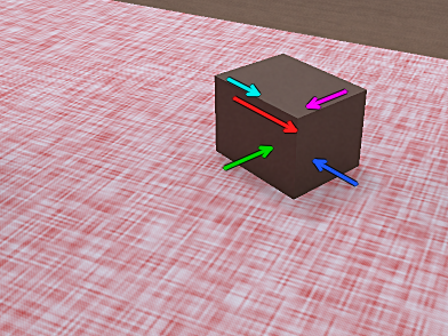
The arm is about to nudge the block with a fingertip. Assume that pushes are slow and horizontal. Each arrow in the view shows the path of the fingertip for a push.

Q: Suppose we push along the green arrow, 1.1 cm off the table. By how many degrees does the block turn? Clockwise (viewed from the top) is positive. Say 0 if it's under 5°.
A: 0
